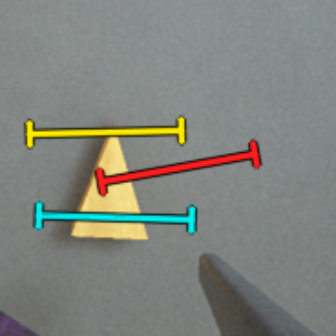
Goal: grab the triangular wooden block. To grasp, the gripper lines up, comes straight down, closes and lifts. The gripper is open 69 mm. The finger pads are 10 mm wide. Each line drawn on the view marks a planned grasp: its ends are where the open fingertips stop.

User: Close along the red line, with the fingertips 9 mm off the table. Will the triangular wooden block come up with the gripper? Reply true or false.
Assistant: false
